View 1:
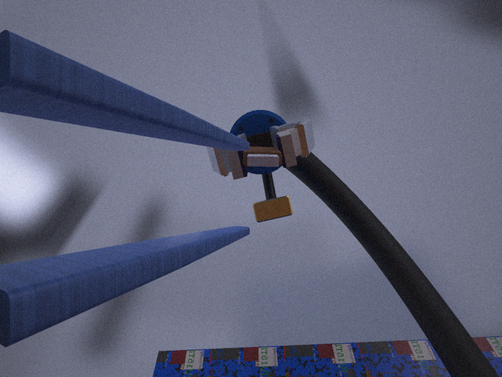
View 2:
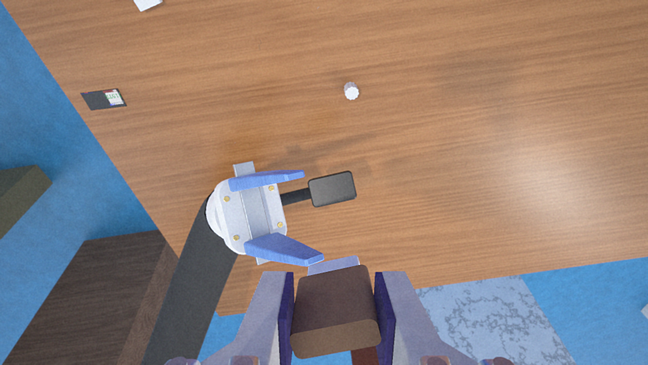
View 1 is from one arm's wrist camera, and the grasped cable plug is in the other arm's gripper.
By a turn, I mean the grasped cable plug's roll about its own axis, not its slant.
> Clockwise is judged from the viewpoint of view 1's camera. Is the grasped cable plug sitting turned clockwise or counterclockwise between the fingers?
Clockwise
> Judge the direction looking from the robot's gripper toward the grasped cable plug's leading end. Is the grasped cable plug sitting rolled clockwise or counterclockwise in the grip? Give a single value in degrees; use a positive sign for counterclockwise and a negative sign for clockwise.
15
